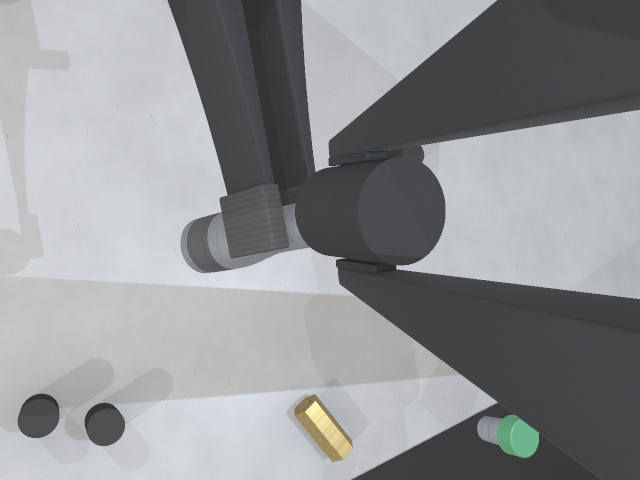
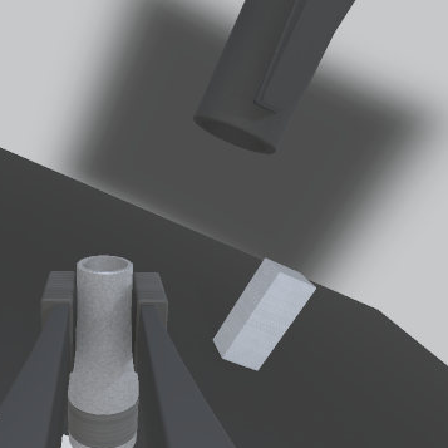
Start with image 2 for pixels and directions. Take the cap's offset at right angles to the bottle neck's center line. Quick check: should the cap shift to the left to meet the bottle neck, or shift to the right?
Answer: It should shift to the left.

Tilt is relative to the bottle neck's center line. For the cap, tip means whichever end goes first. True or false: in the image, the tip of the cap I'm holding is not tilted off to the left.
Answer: False

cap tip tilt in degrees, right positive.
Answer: -21

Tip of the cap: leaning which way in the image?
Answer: Left

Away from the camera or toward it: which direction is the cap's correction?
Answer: Toward the camera.

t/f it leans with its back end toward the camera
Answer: false
